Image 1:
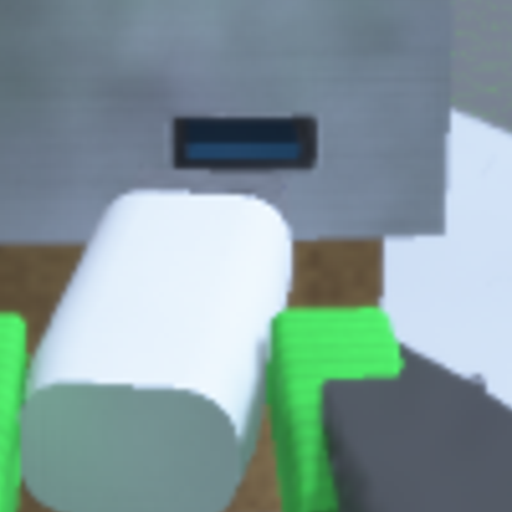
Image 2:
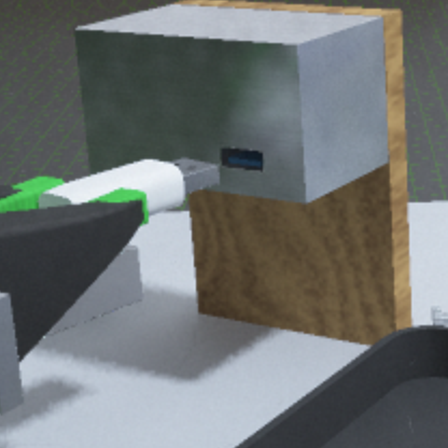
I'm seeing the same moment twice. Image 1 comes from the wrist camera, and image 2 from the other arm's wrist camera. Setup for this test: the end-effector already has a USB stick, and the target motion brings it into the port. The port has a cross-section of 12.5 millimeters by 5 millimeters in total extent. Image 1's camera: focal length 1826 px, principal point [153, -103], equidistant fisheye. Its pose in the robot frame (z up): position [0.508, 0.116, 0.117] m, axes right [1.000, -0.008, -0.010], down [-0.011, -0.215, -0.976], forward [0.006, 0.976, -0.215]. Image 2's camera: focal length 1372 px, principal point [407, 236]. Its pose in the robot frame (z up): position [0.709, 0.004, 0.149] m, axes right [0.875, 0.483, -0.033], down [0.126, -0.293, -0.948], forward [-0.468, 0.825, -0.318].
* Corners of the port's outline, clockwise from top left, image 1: [171, 118], [316, 115], [315, 170], [171, 172]
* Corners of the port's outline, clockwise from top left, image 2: [220, 146], [262, 151], [264, 172], [221, 166]
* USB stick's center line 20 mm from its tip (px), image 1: [179, 299]

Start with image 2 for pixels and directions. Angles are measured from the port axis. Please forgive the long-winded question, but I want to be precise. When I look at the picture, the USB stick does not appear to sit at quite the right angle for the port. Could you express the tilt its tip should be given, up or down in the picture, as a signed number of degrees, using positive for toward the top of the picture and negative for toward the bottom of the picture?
+4°

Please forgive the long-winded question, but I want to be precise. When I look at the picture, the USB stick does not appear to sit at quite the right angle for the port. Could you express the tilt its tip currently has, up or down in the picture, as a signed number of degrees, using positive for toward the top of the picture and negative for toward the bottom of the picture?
-4°

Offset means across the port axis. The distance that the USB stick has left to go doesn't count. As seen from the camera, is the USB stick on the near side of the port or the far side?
far

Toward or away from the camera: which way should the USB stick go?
Toward the camera
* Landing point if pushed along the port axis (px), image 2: [231, 157]

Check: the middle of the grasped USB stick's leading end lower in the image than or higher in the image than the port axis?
Higher
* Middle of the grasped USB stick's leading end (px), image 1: [214, 195]
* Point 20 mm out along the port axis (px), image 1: [258, 235]
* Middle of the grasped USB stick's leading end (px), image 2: [202, 170]
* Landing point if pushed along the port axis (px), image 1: [208, 144]

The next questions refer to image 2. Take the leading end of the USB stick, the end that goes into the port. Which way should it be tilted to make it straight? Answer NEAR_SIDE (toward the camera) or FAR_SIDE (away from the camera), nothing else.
FAR_SIDE

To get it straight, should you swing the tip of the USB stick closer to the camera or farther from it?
farther

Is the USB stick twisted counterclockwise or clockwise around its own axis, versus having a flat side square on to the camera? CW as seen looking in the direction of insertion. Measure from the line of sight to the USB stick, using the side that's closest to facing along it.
Clockwise
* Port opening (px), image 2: [242, 159]
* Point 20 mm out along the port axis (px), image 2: [191, 180]
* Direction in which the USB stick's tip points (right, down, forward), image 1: [0.15, -0.21, 0.97]
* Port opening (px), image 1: [244, 144]
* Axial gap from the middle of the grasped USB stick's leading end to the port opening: 11.9 mm

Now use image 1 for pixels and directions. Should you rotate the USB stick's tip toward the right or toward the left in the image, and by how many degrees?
Toward the left, 9°

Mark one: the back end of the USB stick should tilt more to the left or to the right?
right
